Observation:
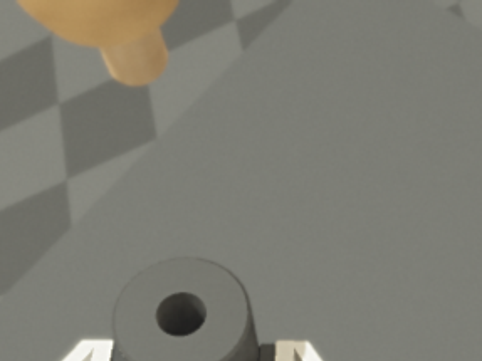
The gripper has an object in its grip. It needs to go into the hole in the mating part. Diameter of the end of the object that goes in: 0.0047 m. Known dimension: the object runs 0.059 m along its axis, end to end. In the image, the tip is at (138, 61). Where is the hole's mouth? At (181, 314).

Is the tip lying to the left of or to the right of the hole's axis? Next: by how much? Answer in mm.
3.0 mm right

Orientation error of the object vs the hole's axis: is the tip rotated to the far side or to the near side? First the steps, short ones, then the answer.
If it were straight, the object would be seen about 46° from end-on
It's seen about 42° from end-on
Its tail end leans 46 - 42 = 4° to the near side, so its tip points to the far side
=> Far side

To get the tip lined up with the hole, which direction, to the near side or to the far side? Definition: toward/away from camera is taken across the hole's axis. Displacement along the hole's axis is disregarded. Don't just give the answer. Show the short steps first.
Tip at (138, 61), hole at (181, 314)
Gap along the axis ≈ 30.0 mm
Pushed straight in, it lands at (197, 270)
Its miss has a component of 37.3 px to the far side
Scale that way ≈ 7.98 px/mm
Offset = 37.3 / 7.98 = 4.7 mm
=> Near side
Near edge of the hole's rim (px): (187, 335)
